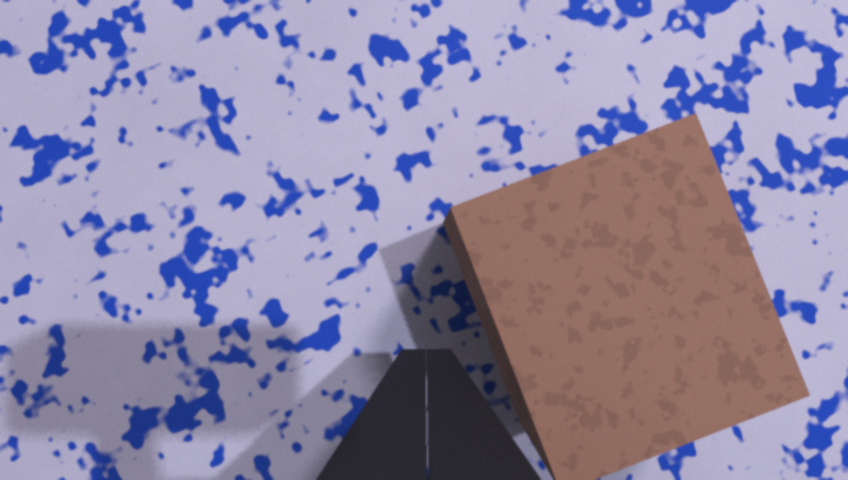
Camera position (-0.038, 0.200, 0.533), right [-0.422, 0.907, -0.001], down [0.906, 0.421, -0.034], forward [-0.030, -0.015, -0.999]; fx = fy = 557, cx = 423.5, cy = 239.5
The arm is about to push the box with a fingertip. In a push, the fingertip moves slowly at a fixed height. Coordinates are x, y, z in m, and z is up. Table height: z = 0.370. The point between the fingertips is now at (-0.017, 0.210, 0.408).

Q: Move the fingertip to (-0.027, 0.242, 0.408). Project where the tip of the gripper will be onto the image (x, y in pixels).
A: (574, 383)

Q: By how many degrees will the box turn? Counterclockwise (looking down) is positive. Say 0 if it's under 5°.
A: 25
